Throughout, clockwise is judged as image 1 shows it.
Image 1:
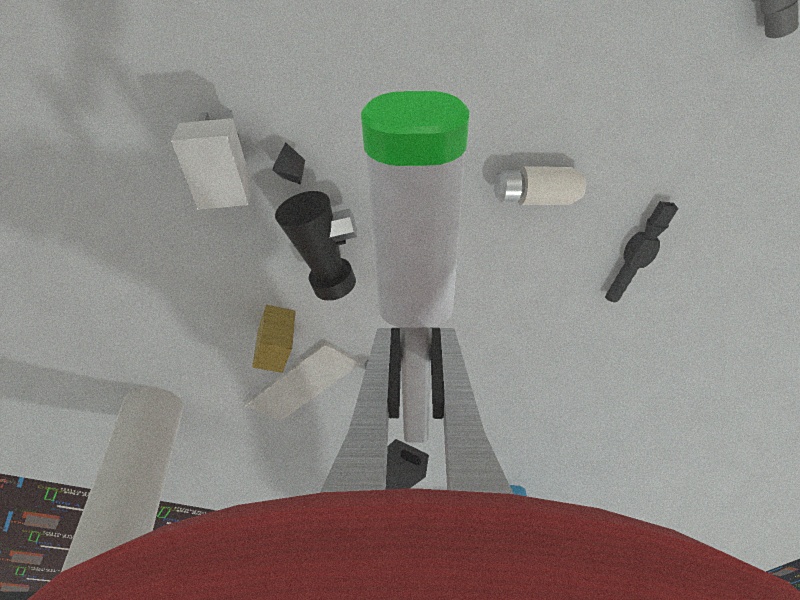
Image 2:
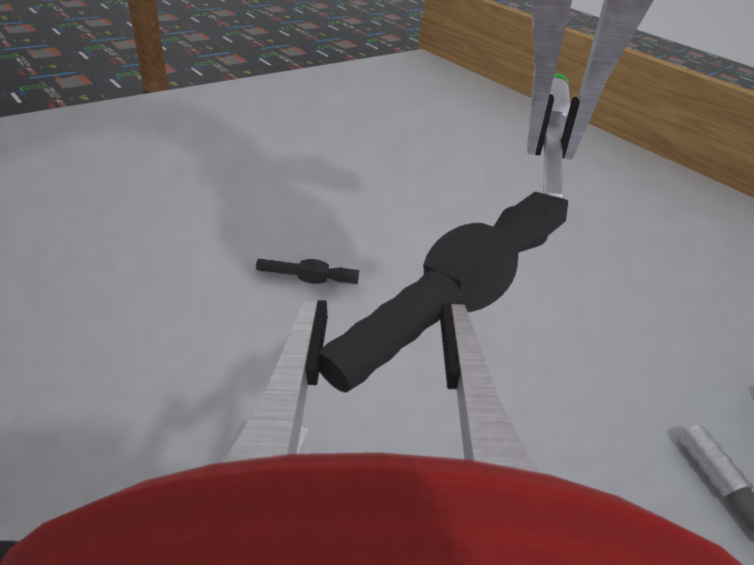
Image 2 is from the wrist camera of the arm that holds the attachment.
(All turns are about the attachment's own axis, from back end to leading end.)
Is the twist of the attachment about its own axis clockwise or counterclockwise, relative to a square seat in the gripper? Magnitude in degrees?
clockwise, 9°
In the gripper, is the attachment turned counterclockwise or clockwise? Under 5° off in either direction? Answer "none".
clockwise
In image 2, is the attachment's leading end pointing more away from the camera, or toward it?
away
